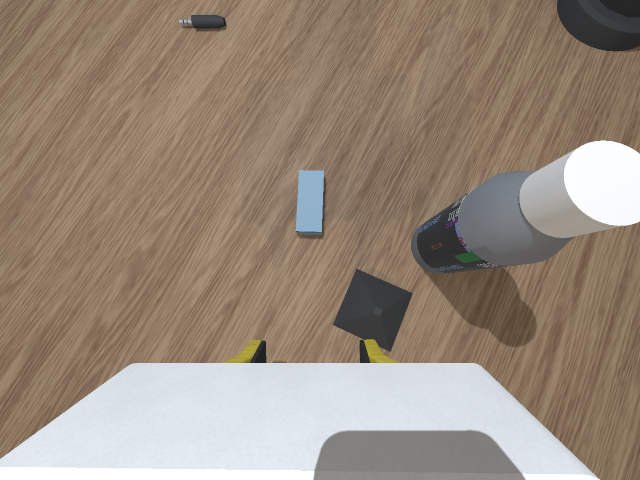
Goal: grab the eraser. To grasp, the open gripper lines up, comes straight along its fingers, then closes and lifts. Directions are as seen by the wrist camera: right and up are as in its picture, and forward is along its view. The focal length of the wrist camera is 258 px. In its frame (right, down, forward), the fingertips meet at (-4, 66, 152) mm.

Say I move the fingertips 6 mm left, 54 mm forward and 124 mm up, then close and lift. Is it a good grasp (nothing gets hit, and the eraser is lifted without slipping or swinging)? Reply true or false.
false
